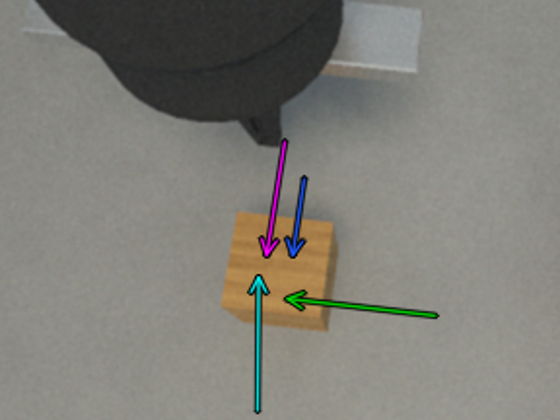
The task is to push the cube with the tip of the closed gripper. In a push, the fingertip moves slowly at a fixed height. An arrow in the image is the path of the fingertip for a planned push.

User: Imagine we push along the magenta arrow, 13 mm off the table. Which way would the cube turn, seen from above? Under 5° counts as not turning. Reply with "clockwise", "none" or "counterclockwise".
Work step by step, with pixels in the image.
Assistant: The push goes from [284, 141] to [266, 254].
In the image, it goes mostly down.
The center of mass is at [285, 275].
The push's line passes left of the center of mass.
Pushing down, left of the center of mass, turns it counterclockwise.
Answer: counterclockwise
